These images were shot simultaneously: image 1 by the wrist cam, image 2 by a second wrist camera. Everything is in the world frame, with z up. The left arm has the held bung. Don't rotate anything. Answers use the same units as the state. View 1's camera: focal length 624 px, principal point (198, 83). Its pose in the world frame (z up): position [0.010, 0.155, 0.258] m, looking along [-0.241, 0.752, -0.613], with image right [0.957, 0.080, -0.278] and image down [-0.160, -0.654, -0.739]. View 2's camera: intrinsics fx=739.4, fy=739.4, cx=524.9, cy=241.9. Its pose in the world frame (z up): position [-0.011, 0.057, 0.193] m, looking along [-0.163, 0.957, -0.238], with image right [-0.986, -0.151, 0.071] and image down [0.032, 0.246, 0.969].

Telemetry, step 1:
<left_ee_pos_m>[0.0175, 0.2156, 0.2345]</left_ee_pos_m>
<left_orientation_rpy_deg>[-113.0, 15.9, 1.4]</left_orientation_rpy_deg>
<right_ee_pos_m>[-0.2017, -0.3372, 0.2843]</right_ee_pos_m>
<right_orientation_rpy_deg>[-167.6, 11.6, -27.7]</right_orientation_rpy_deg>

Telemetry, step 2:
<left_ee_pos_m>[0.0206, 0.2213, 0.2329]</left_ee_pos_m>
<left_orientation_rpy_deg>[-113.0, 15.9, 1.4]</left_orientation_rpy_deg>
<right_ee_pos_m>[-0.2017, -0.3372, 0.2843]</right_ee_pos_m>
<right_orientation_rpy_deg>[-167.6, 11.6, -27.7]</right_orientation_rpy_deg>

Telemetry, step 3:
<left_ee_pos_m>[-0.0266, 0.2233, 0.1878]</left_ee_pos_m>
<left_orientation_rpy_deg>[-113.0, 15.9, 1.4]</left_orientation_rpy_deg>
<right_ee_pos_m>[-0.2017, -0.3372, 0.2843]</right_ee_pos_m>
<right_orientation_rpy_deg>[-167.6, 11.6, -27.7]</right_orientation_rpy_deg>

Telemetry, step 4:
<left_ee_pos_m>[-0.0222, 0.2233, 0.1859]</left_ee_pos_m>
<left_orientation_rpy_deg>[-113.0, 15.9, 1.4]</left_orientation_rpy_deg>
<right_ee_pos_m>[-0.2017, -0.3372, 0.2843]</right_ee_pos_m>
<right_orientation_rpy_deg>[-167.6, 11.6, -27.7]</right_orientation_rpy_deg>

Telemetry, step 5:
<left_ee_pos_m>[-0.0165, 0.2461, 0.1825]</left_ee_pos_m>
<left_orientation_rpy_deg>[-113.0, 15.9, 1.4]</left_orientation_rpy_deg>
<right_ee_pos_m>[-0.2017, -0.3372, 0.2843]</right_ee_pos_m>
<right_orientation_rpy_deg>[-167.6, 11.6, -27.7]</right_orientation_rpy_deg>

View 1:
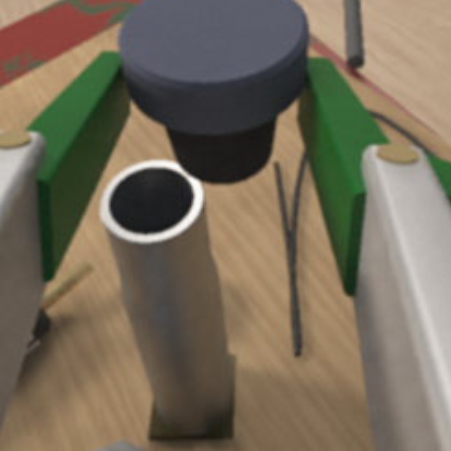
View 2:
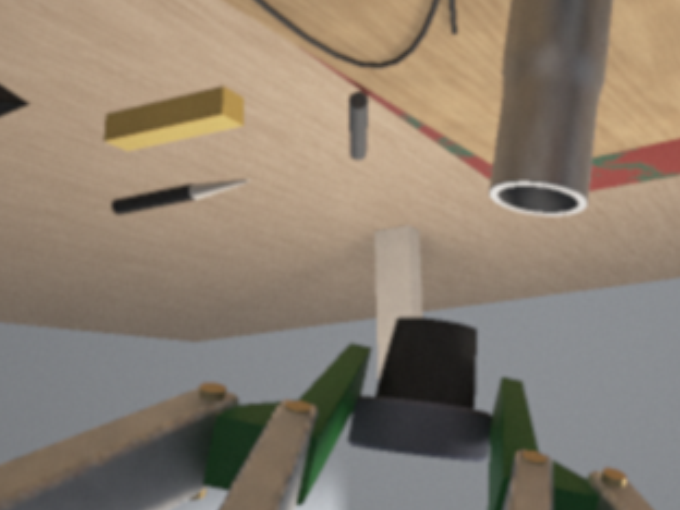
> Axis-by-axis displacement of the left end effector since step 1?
[-0.0340, 0.0305, -0.0520]
